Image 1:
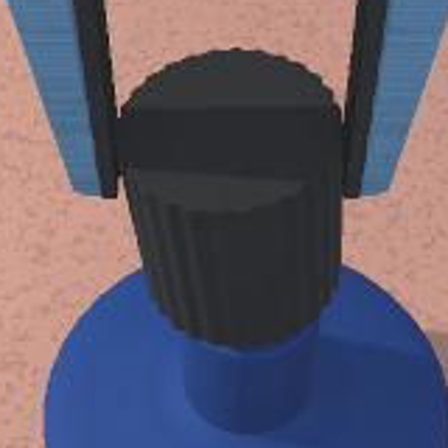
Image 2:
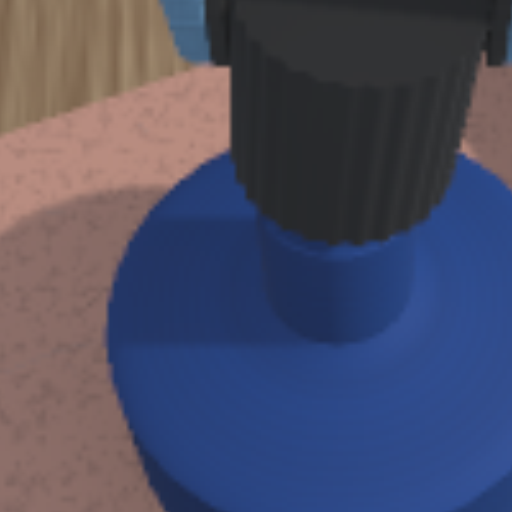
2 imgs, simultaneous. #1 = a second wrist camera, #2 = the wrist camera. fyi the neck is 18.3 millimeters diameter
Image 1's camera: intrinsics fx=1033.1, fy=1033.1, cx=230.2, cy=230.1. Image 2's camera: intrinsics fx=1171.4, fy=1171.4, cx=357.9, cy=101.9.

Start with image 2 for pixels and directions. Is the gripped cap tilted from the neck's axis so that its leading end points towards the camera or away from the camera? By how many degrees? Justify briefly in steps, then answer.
If it were straight, the gripped cap would be seen about 37° from end-on
It's seen about 38° from end-on
Its back end leans 38 - 37 = 1° away from the camera, so its leading end points towards the camera
Final answer: 1 degree towards
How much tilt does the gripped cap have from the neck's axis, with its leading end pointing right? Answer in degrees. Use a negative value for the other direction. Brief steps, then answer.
Leading end at (343, 152)
20 mm back along its center line: (358, 20)
If it were straight, that would be at (341, 21)
The difference has a component of 17.1 px right
At about 10.8 px/mm, that's 17.1 / 10.8 = 1.6 mm
Its back end leans asin(1.6 / 20) = 5° that way, so its leading end points left
Final answer: -5
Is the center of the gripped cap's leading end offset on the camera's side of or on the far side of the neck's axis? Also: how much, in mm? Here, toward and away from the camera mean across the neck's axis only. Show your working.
Image 2: leading end at (343, 152), neck at (336, 185)
Image 1: leading end at (243, 265), neck at (249, 294)
Let g be the gap along the axis, d the offset away from image 2's camera, and s the offset to the right in image 2
s ≈ 0.8 mm
In image 2 it looks 3.5 mm out along the axis: 0.58 g + 0.81 d = 3.5
In image 1 it looks 3.4 mm out along the axis: 0.59 g - 0.81 d - 0.05 s = 3.4
Solving: g = 5.9 mm, d = 0.1 mm
Final answer: 0.1 mm to the far side
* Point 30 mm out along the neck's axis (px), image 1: (254, 122)
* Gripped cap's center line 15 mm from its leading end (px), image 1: (234, 183)
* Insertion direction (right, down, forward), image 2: [0.00, 0.64, 0.77]
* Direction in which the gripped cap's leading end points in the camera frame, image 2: [-0.08, 0.64, 0.76]
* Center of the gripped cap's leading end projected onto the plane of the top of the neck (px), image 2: (344, 185)
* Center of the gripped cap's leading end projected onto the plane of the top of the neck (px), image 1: (243, 294)
